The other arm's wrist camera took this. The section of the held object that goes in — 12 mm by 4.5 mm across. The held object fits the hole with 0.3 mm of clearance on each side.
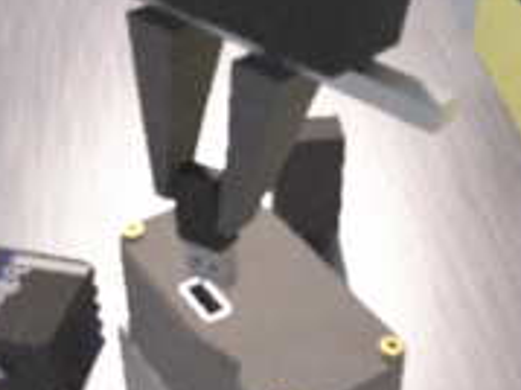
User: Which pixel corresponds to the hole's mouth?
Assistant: (205, 298)

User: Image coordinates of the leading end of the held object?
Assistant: (213, 278)

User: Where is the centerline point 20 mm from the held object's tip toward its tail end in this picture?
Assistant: (205, 209)

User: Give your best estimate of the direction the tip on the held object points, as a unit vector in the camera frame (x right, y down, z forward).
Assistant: [0.00, 0.85, 0.53]

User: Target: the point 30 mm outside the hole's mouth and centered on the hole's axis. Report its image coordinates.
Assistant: (200, 207)

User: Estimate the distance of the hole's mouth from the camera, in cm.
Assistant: 25.4 cm

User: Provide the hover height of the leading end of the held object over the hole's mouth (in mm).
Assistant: 12

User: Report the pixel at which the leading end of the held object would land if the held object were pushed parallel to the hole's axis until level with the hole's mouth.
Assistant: (214, 312)

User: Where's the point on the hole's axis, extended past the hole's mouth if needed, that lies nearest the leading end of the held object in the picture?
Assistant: (203, 264)

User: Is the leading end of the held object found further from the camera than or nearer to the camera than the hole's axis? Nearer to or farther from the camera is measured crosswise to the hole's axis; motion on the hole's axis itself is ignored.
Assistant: Nearer

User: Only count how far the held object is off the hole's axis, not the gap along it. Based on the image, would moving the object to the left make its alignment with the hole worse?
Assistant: No

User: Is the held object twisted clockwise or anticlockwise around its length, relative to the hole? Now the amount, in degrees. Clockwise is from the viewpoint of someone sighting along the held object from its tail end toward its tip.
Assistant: 22 degrees anticlockwise
